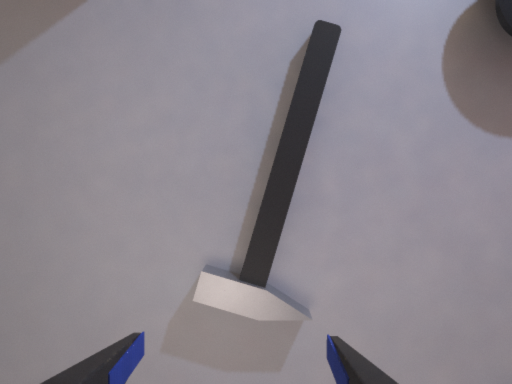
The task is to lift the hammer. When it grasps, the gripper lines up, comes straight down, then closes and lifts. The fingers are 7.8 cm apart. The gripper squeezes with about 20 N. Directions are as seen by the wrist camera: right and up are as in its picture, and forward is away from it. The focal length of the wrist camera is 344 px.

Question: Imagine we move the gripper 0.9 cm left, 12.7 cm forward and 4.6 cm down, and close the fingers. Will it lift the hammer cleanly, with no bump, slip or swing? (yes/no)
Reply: no

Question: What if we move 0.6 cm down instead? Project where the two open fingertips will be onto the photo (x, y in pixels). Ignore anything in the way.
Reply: (144, 357) and (326, 361)

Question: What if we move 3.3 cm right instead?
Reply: (221, 343) and (404, 346)

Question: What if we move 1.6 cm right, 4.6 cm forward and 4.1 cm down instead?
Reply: (199, 380) and (337, 382)

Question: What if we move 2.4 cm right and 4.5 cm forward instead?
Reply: (214, 307) and (353, 309)

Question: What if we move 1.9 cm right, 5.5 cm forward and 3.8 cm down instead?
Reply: (206, 365) and (339, 368)

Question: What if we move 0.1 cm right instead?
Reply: (147, 343) and (328, 347)
